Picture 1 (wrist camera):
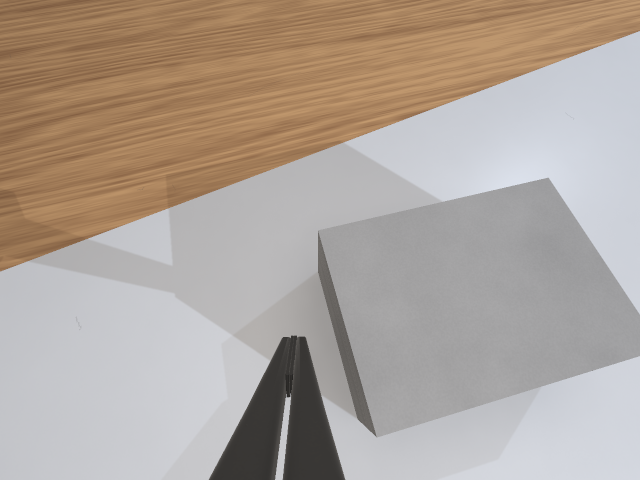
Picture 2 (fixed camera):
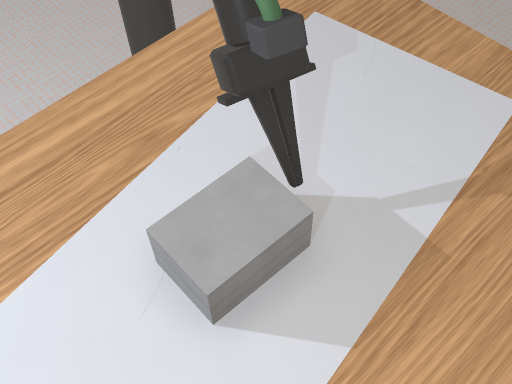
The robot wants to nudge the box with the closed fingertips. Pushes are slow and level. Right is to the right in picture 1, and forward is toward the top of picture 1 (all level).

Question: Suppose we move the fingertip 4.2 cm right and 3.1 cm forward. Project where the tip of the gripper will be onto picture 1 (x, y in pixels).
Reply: (381, 279)

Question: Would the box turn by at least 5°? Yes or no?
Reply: Yes

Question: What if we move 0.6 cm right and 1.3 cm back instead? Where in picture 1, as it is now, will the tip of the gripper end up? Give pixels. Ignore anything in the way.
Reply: (307, 377)

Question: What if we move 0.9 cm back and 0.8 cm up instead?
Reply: (292, 364)

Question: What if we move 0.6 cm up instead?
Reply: (293, 343)

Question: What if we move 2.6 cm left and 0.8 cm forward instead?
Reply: (240, 325)

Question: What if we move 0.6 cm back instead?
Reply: (294, 359)

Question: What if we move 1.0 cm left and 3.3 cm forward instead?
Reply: (275, 275)
